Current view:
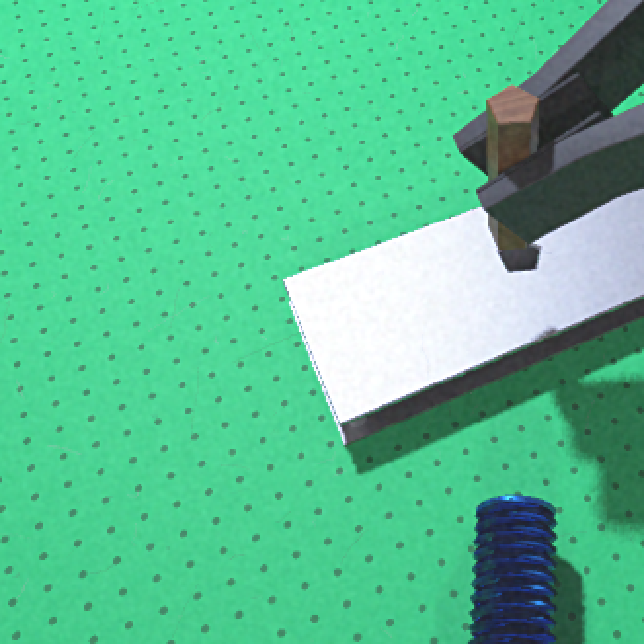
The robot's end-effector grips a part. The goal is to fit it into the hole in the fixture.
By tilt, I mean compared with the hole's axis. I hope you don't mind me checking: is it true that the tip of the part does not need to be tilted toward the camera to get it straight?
No
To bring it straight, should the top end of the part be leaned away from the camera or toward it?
Lean it 2 degrees away from the camera.
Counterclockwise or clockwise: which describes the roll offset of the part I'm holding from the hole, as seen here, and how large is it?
Clockwise, 5°.
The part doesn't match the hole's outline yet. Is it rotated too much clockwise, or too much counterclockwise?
It's rotated too much clockwise.
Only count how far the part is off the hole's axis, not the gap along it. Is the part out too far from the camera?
No
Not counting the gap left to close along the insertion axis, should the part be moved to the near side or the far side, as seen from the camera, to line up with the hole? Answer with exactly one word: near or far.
far
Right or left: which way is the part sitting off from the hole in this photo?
left
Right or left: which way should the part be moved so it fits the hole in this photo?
right
